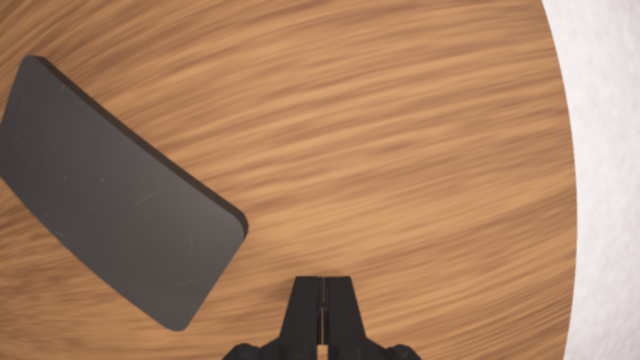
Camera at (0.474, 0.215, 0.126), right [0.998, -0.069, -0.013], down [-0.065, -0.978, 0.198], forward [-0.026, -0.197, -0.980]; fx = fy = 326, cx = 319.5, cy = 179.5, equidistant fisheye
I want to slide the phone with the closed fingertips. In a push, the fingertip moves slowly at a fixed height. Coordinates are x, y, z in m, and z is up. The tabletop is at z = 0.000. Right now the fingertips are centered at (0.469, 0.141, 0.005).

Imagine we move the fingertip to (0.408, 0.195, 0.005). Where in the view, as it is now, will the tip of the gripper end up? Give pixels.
(168, 178)

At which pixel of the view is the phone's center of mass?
(88, 189)

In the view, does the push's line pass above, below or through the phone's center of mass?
Above it

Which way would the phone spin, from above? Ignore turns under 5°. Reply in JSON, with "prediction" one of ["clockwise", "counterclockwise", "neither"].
{"prediction": "counterclockwise"}
